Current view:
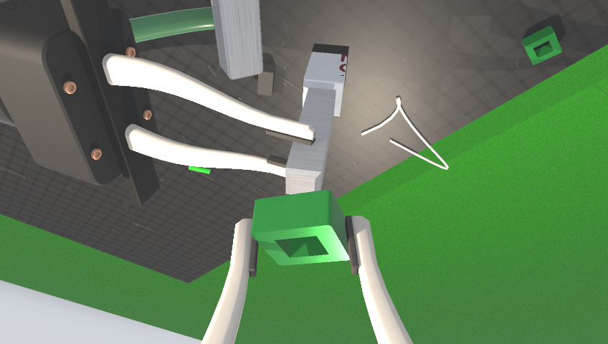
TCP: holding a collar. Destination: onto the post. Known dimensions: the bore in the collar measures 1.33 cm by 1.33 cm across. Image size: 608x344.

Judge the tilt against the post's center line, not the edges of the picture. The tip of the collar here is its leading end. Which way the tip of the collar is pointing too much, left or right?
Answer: It points too much to the left.
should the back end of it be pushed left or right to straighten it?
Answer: left
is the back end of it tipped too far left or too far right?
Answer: right
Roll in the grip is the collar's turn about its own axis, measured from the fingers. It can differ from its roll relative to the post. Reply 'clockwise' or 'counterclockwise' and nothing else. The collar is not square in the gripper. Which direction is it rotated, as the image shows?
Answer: counterclockwise
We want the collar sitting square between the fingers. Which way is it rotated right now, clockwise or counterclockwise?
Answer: Right now it's rotated counterclockwise, by 18°.
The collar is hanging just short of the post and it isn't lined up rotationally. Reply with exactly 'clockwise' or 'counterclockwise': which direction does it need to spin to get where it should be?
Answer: clockwise
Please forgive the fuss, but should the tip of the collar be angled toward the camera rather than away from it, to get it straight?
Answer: No
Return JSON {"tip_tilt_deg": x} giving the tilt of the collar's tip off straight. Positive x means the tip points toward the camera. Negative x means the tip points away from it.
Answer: {"tip_tilt_deg": 13}
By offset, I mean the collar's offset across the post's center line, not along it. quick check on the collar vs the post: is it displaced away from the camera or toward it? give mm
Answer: toward the camera, 3 mm
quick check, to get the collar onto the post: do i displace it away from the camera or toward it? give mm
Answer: away from the camera, 3 mm
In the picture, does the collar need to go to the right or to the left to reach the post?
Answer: It needs to go to the left.
